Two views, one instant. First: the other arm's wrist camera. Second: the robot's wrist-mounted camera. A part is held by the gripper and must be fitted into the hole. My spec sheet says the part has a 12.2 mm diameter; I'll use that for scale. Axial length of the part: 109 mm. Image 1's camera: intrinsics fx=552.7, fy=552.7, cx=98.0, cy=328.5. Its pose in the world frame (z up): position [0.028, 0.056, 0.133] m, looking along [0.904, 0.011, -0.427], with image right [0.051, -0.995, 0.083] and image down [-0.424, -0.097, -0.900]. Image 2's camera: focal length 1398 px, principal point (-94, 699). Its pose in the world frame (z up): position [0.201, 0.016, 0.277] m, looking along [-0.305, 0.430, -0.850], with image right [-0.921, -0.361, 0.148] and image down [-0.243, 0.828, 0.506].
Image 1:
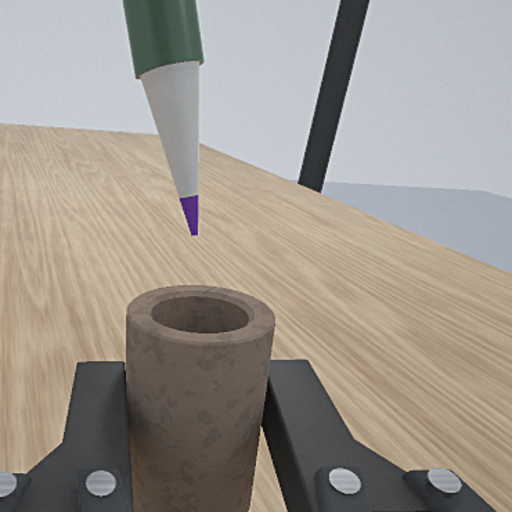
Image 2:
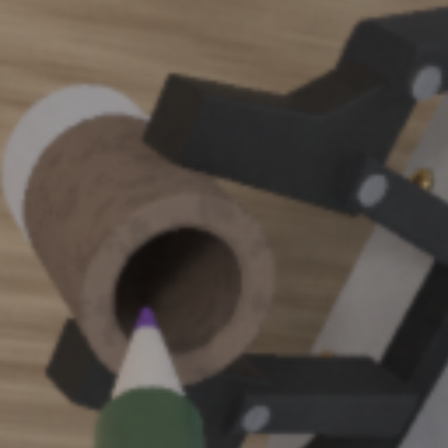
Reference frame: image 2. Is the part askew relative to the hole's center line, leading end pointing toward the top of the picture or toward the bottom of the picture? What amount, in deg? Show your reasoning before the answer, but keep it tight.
Leading end at (146, 312)
30 mm back along its center line: (148, 438)
If it were straight, that would be at (216, 410)
The difference has a component of 28.5 px toward the bottom of the picture
At about 8.41 px/mm, that's 28.5 / 8.41 = 3.4 mm
Its tail end leans asin(3.4 / 30) = 7° that way, so its leading end points toward the top of the picture
So: up, 7°
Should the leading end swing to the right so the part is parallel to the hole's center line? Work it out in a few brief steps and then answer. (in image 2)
Leading end at (146, 312)
30 mm back along its center line: (148, 438)
If it were straight, that would be at (216, 410)
The difference has a component of 62.2 px to the left
At about 8.8 px/mm, that's 62.2 / 8.8 = 7.1 mm
Its tail end leans asin(7.1 / 30) = 14° that way, so its leading end points to the right
So: no
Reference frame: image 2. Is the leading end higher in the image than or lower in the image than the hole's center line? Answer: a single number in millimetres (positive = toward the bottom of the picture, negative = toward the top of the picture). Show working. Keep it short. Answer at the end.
Leading end at (146, 312), hole at (179, 295)
Gap along the axis ≈ 11.7 mm
Pushed straight in, it lands at (123, 280)
Its miss has a component of 17.5 px toward the top of the picture
Scale that way ≈ 7.32 px/mm
Offset = 17.5 / 7.32 = 2.4 mm
So: -2.4
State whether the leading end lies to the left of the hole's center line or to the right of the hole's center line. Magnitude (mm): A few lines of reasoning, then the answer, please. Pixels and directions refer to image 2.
Leading end at (146, 312), hole at (179, 295)
Gap along the axis ≈ 11.7 mm
Pushed straight in, it lands at (123, 280)
Its miss has a component of 57.5 px to the left
Scale that way ≈ 7.24 px/mm
Offset = 57.5 / 7.24 = 7.9 mm
So: left, 7.9 mm
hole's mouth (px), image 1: (199, 310)
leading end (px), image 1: (194, 235)
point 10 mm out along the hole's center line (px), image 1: (203, 258)
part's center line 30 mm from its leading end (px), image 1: (168, 65)
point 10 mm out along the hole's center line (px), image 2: (200, 322)
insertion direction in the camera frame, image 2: [-0.12, -0.58, 0.80]
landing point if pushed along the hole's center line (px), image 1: (190, 293)
